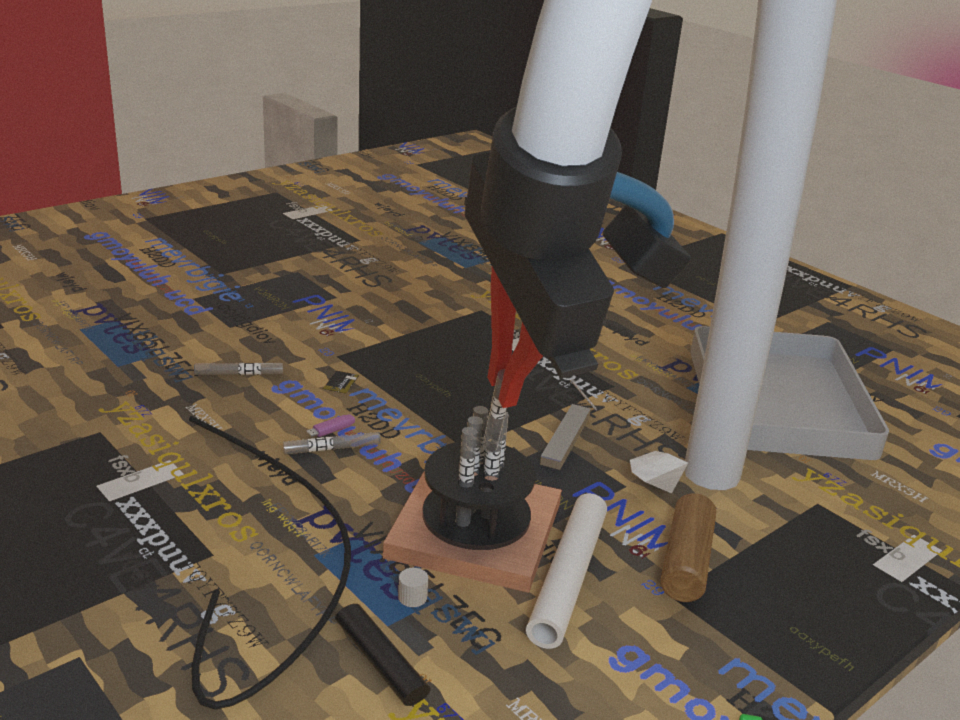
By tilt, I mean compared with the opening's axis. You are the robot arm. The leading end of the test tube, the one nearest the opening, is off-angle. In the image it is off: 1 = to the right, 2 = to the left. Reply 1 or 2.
2
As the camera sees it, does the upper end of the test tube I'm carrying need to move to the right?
No
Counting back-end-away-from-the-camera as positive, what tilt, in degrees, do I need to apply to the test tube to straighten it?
21 degrees
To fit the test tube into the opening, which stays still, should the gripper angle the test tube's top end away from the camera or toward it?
Angle the top end 21 degrees away from the camera.
